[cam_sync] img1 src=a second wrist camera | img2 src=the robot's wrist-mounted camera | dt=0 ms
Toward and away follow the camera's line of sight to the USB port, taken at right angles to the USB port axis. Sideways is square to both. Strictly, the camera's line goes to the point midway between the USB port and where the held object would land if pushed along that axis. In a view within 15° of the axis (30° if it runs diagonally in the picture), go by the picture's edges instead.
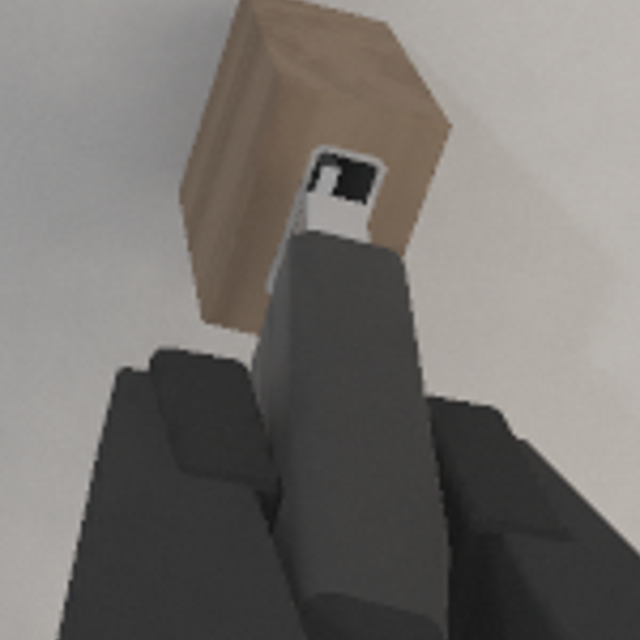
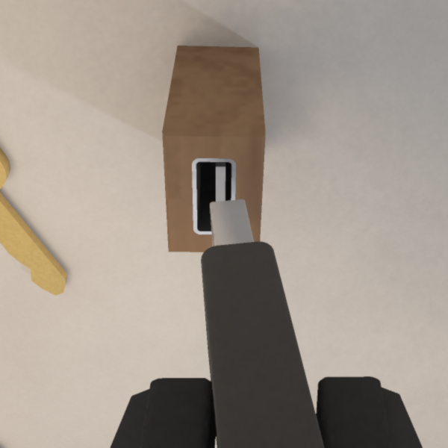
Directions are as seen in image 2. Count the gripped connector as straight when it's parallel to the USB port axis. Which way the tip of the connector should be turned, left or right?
It should be turned to the right.
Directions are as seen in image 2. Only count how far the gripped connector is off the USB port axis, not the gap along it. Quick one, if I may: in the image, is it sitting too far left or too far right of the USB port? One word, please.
right
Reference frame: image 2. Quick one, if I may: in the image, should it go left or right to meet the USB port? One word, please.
left
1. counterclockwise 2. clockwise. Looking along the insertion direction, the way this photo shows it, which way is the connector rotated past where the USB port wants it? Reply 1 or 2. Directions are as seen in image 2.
1
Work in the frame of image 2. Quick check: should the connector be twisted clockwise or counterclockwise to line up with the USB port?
clockwise
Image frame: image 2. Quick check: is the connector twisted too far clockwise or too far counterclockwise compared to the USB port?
counterclockwise
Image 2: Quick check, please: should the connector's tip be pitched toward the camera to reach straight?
Yes
